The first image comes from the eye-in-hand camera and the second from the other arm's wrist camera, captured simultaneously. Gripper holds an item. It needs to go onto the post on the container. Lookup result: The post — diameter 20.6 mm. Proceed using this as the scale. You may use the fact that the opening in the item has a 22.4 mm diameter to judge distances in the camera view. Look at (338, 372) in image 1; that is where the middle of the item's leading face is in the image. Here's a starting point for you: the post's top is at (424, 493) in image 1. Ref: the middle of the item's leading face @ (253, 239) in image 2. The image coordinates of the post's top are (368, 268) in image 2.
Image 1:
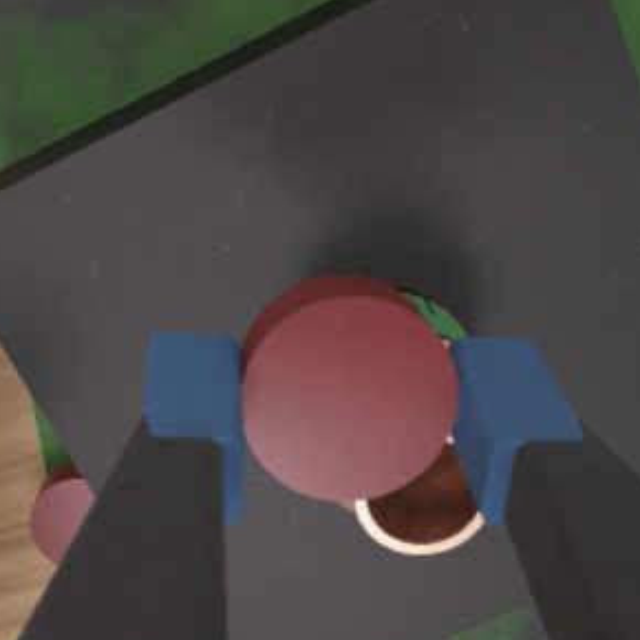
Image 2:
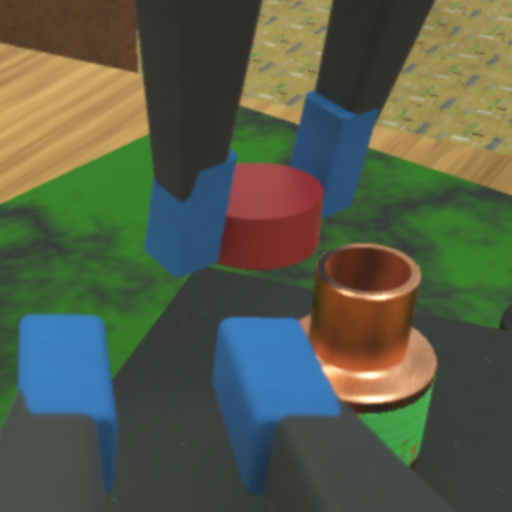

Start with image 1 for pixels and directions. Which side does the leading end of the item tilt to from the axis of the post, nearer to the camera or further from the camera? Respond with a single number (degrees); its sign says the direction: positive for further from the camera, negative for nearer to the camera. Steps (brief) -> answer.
Leading end at (338, 372)
10 mm back along its center line: (348, 399)
If it were straight, that would be at (345, 402)
The difference has a component of 1.8 px nearer to the camera
At about 7.58 px/mm, that's 1.8 / 7.58 = 0.2 mm
Its rear end leans asin(0.2 / 10) = 1° that way, so its leading end points further from the camera
=> 1
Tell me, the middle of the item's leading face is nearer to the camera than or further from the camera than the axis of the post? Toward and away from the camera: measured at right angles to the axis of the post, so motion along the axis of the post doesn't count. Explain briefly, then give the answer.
Image 1: leading end at (338, 372), post at (424, 493)
Image 2: leading end at (253, 239), post at (368, 268)
Let g be the gap along the axis, d the offset away from image 1's camera, and s the offset to the right in image 1
s ≈ -6.2 mm
In image 1 it looks -18.3 mm out along the axis: 0.49 g + 0.87 d + 0.04 s = -18.3
In image 2 it looks 3.5 mm out along the axis: 0.85 g - 0.16 d + 0.5 s = 3.5
Solving: g = 3.5 mm, d = -22.7 mm
=> nearer
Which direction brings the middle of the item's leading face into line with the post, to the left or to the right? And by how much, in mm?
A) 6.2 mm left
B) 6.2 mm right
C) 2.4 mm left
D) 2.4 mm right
B
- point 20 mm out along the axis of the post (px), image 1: (452, 569)
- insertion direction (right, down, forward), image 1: [-0.02, -0.36, 0.93]
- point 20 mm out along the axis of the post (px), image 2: (380, 178)
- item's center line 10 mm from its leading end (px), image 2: (255, 194)
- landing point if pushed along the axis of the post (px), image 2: (252, 253)
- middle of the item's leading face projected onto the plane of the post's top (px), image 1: (336, 363)
